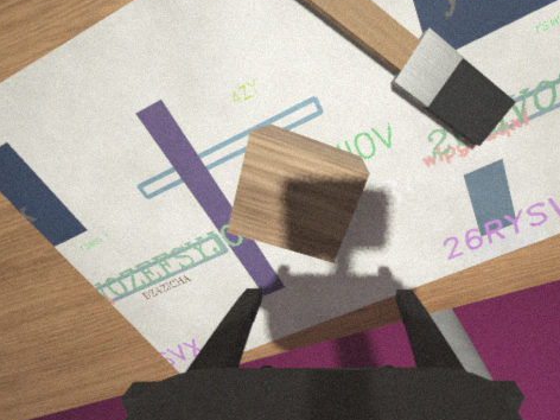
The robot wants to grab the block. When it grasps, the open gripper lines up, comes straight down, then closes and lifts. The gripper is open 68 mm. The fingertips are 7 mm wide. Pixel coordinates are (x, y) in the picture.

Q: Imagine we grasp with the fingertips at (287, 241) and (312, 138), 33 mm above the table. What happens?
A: It's held firmly, and lifts cleanly.
